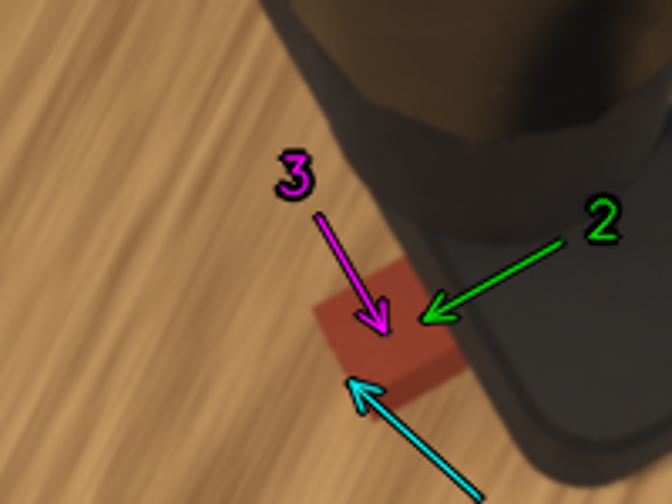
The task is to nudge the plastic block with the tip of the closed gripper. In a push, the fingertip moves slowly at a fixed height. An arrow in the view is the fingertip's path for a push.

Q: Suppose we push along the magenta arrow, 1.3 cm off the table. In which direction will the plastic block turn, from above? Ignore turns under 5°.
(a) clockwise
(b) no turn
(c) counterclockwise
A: b
